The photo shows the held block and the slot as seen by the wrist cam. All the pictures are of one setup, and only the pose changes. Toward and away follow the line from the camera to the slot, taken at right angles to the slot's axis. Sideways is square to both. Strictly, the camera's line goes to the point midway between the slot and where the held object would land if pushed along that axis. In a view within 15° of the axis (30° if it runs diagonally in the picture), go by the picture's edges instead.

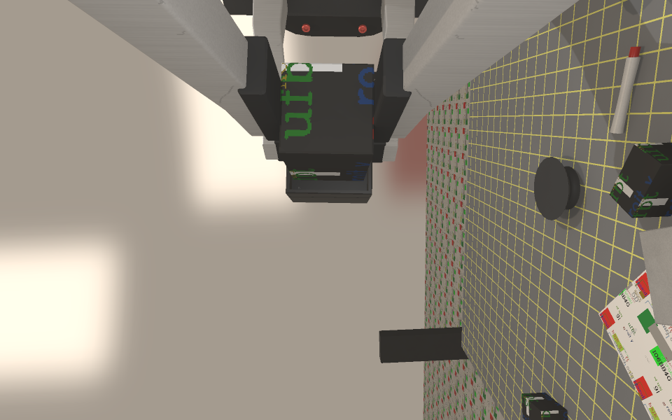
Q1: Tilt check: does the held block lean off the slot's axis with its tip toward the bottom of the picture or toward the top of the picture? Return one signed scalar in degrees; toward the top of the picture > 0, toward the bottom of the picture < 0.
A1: 0.0
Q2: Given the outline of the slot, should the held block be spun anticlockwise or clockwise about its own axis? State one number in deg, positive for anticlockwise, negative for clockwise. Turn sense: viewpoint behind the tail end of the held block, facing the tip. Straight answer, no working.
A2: 0.0
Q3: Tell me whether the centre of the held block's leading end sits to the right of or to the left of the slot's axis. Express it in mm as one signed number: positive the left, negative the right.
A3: 0
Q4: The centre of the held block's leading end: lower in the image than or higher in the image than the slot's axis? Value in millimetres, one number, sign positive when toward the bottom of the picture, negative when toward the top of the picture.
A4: 0
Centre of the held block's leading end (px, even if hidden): (329, 146)

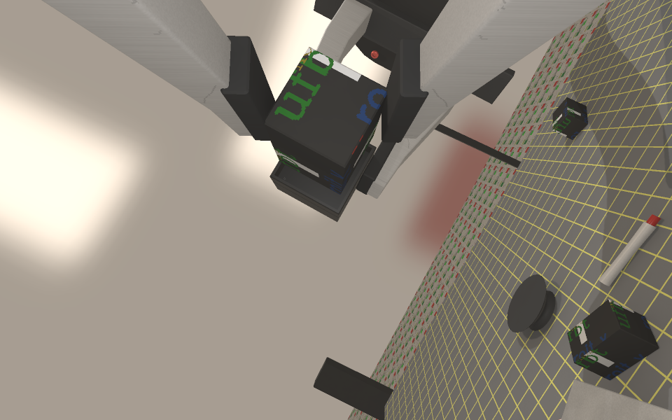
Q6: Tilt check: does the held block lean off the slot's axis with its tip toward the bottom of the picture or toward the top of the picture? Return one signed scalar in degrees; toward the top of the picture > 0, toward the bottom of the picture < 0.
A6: 0.0
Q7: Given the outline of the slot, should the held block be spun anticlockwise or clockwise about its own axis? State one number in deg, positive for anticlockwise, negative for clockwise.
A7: 0.0
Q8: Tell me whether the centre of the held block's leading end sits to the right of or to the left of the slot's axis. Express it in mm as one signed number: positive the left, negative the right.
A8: -1
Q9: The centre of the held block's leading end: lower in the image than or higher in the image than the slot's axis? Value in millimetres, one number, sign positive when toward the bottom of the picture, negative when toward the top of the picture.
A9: 1
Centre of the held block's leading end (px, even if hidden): (326, 149)

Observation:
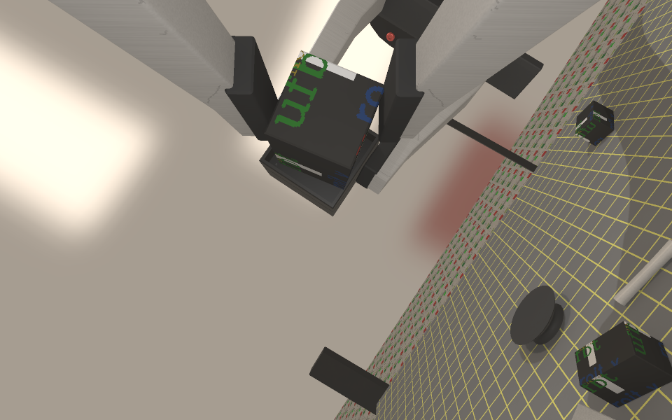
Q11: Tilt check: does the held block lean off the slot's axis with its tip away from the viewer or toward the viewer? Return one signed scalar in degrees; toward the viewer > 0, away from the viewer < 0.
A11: -2.0
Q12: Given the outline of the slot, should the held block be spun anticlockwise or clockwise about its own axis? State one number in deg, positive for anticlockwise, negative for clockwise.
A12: -10.8
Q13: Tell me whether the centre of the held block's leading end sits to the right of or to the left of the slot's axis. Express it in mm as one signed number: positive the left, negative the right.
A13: -2
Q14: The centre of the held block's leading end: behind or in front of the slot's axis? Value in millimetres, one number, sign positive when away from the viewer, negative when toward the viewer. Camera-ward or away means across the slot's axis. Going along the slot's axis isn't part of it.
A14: 0
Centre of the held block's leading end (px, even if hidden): (325, 145)

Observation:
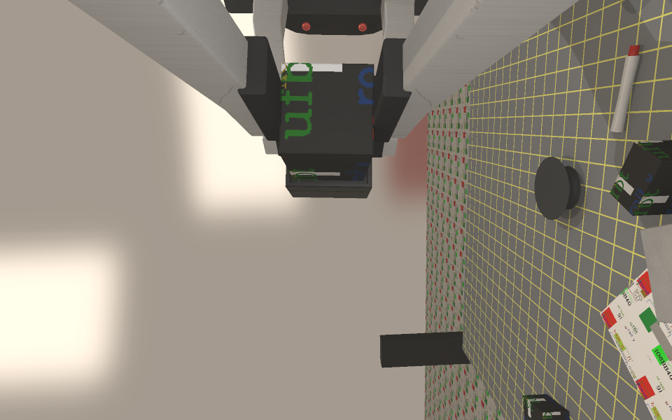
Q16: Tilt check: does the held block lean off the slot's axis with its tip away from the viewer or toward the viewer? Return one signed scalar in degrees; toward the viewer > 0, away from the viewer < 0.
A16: -0.6
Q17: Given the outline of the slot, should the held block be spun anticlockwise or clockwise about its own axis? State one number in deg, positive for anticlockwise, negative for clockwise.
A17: 0.0
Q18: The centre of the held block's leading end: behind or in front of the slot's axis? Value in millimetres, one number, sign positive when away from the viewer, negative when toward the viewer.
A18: -3
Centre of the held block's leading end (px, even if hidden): (329, 146)

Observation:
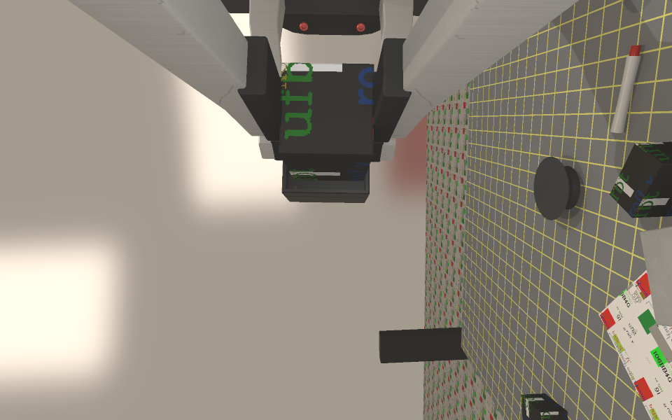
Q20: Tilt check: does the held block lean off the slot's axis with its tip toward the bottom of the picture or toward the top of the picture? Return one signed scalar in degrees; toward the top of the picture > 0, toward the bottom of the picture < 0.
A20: 0.0
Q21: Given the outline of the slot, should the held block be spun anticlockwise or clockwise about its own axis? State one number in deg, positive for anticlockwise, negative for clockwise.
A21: 0.0
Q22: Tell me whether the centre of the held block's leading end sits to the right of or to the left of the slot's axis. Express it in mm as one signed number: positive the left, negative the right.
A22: -1
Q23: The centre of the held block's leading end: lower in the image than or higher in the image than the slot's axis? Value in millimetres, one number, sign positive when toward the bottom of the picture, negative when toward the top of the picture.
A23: 0
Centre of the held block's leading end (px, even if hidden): (329, 147)

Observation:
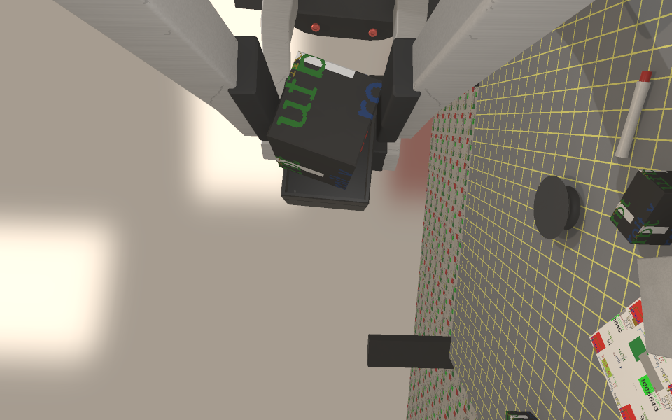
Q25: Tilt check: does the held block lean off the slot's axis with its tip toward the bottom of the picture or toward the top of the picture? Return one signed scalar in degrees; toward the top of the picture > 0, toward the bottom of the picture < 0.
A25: 0.1
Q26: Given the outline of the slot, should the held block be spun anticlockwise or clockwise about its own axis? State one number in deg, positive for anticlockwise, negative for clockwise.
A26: 13.8
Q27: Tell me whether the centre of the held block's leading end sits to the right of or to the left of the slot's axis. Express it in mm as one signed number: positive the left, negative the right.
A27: 2
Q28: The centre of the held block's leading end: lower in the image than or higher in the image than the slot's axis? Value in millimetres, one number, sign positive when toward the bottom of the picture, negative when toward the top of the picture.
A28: -3
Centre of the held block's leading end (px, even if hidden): (323, 146)

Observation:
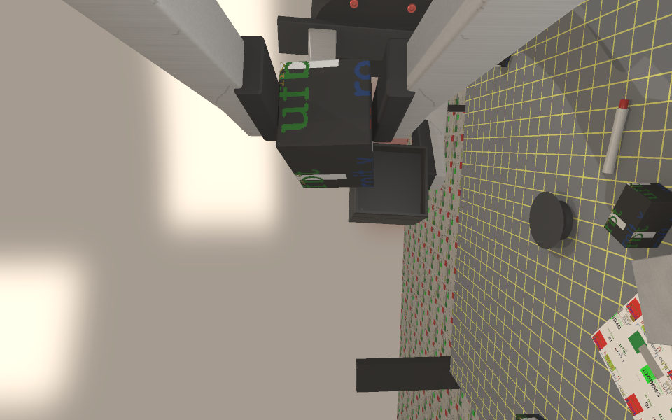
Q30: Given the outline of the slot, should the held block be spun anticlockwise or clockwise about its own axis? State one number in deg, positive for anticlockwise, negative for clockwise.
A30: -1.7
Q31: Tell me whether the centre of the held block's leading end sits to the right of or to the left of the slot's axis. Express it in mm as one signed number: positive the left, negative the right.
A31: 23
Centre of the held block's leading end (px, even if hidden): (339, 154)

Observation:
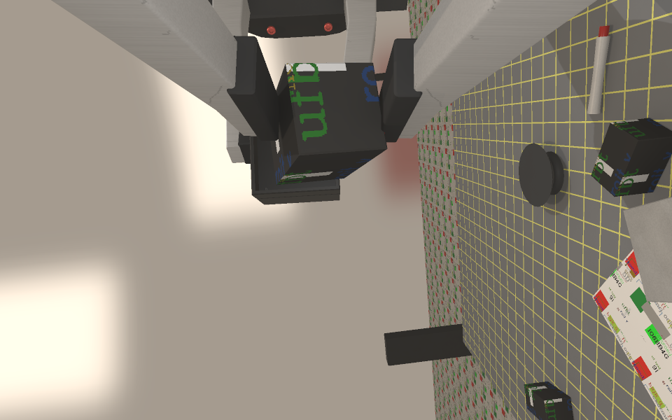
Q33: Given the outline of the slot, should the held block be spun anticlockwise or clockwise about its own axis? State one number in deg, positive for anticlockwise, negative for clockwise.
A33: -5.4
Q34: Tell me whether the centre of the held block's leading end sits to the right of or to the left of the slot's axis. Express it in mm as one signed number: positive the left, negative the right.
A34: -4
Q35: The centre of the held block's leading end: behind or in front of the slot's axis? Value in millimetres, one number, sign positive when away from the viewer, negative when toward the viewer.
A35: -2
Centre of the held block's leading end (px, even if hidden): (305, 148)
